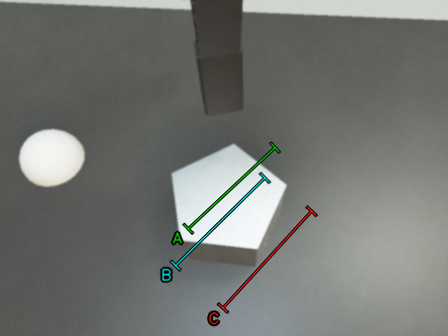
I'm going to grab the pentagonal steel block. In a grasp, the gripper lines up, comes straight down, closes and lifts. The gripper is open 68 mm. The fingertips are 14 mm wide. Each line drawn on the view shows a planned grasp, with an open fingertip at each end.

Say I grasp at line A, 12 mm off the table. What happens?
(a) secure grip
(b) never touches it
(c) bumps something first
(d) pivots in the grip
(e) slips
c
